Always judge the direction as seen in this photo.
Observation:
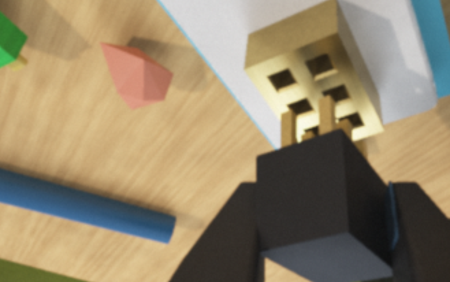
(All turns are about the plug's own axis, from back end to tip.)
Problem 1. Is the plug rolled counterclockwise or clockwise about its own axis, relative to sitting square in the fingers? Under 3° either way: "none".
counterclockwise
